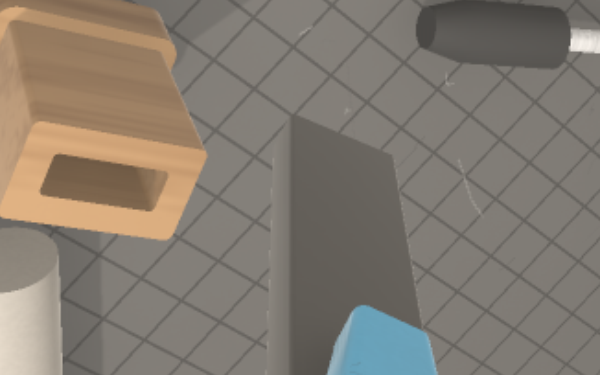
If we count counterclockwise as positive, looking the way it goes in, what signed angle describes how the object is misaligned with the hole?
-3°
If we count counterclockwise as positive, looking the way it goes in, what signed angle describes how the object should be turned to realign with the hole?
3°
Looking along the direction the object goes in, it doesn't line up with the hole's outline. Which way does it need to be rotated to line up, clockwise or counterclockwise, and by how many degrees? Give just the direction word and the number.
counterclockwise 3
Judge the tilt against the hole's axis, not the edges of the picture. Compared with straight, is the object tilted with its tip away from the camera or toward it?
It's tilted with its tip away from the camera.
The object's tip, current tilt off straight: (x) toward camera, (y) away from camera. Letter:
y
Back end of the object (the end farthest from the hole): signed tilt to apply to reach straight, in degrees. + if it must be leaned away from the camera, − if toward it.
13°
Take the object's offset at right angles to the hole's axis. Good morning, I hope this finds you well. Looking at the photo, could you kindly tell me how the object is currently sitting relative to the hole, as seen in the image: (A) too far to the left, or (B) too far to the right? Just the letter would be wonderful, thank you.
B
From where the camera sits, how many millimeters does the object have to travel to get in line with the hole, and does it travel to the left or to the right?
27.5 mm, to the left
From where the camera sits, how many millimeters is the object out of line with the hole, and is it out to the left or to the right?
27.5 mm, to the right
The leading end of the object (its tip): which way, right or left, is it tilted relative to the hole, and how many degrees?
Right, 14°
